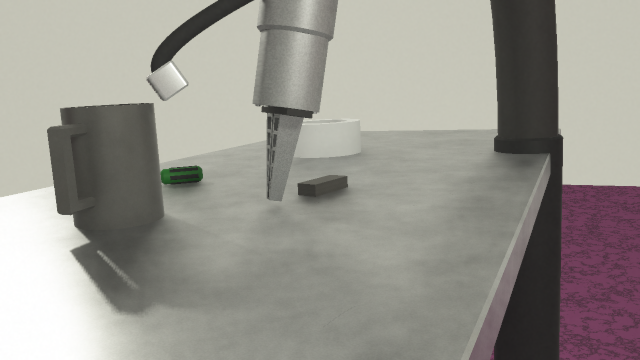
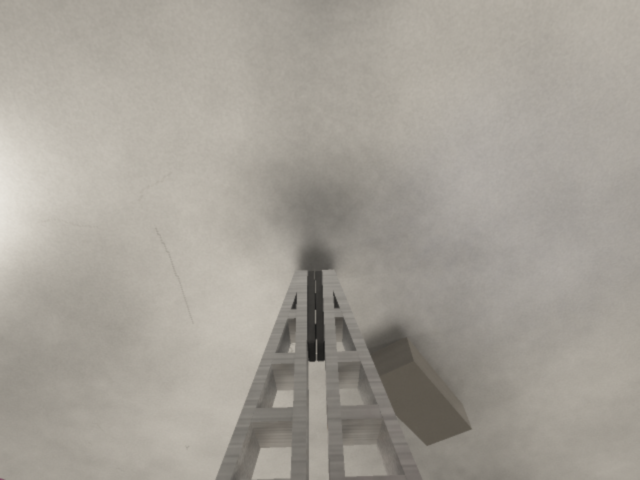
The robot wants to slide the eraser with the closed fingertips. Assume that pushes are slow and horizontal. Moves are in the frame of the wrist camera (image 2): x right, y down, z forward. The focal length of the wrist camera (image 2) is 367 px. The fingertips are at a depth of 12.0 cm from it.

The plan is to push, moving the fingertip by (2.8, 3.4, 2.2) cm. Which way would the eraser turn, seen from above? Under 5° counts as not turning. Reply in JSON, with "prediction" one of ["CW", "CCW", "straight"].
{"prediction": "straight"}

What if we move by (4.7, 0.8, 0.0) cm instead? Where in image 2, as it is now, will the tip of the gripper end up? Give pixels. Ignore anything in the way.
(459, 304)

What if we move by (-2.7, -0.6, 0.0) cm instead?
(231, 262)
